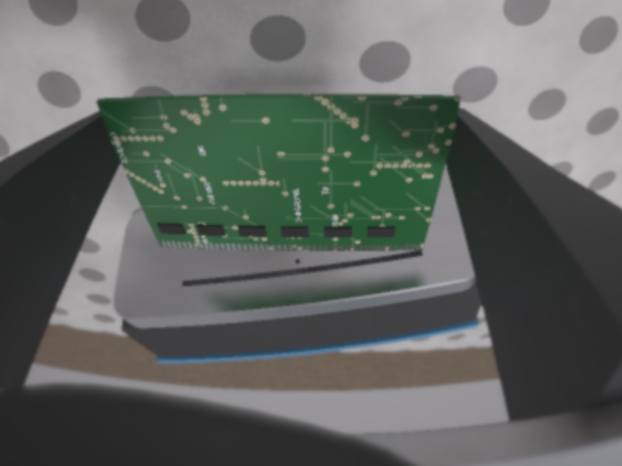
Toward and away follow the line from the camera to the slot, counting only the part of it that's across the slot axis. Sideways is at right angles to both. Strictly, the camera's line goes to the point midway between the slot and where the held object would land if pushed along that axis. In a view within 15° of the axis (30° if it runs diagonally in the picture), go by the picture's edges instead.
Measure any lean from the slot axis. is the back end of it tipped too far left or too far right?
right
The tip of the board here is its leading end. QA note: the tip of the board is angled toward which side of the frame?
Left
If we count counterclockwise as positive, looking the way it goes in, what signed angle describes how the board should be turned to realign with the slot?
4.9°
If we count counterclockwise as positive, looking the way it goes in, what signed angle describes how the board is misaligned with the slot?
-4.9°
